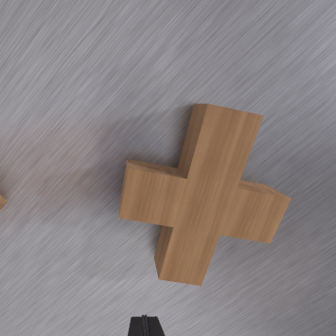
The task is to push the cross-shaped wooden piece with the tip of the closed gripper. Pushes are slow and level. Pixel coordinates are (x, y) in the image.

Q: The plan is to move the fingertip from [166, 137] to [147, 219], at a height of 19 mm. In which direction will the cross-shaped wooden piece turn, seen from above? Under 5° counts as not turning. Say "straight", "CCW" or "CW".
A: CCW
